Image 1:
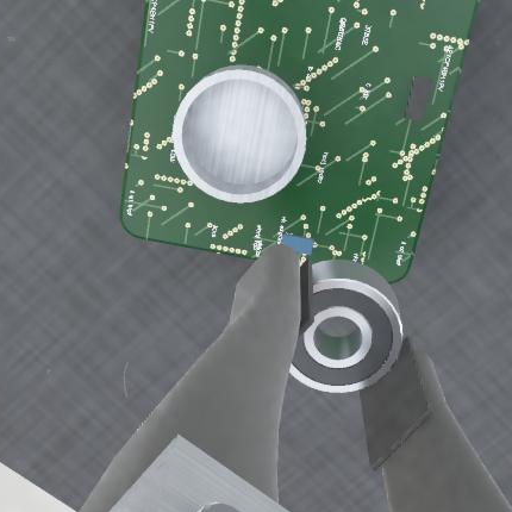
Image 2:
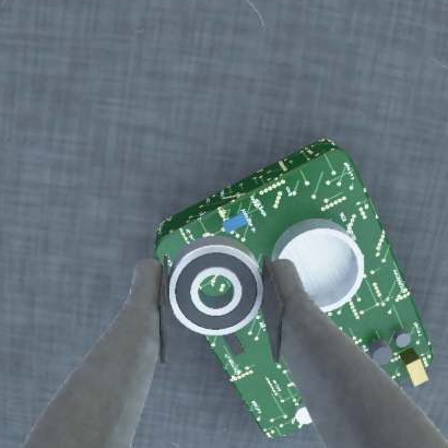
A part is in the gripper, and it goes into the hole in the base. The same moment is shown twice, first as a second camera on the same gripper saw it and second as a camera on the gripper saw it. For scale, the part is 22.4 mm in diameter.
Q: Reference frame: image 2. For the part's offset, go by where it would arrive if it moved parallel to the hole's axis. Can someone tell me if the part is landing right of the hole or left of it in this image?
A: It's landing left of it.

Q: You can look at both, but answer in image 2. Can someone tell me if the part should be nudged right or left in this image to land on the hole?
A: It should be nudged right.

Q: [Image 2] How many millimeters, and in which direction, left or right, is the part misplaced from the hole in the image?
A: 27 mm, left

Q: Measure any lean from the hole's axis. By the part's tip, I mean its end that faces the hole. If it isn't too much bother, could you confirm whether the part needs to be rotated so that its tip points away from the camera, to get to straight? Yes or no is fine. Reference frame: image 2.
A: No

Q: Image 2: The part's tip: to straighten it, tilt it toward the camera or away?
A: Toward, by 4°.

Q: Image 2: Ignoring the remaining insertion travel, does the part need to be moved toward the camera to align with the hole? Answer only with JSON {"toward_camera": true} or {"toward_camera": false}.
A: {"toward_camera": false}

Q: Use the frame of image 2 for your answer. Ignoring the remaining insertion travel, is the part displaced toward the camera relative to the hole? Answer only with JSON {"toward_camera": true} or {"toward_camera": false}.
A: {"toward_camera": true}
